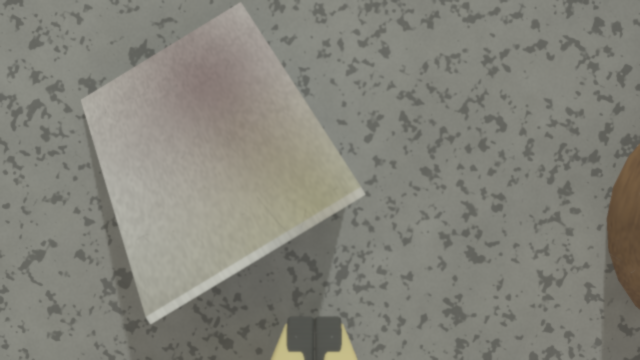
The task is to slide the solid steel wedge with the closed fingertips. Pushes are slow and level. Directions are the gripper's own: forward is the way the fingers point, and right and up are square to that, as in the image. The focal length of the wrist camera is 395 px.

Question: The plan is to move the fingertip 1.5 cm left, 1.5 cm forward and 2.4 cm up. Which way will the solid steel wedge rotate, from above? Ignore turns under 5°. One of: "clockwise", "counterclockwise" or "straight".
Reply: straight

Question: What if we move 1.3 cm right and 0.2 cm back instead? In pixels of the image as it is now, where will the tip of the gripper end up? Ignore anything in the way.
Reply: [362, 330]
